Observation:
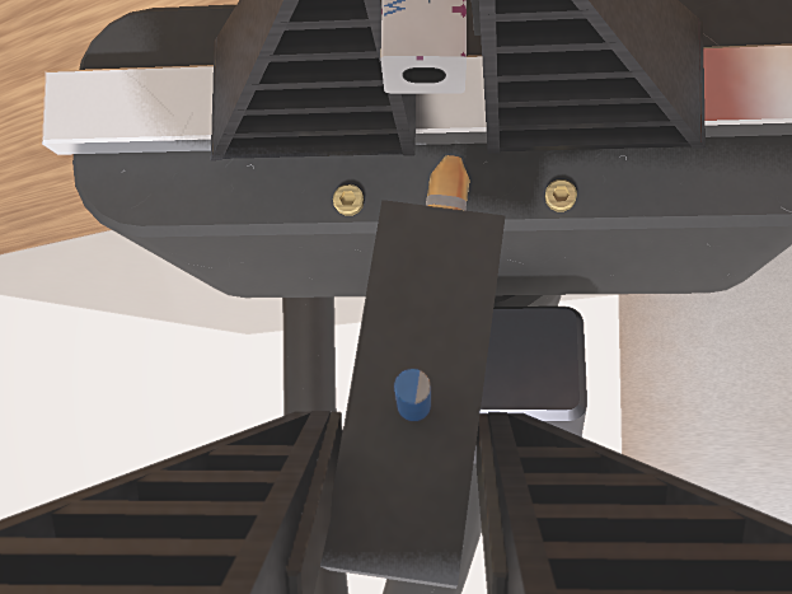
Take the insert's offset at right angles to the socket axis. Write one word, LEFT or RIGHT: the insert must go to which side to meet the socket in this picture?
LEFT

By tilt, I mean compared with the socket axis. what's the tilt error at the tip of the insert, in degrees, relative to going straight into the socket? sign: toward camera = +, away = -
-3°

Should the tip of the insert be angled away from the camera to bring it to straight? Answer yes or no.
no

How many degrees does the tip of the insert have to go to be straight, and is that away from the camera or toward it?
3°, toward the camera

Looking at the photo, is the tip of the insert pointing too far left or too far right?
It's pointing too far right.

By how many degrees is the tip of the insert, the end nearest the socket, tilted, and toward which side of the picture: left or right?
8° to the right

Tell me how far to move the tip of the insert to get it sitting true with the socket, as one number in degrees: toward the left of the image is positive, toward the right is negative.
8°
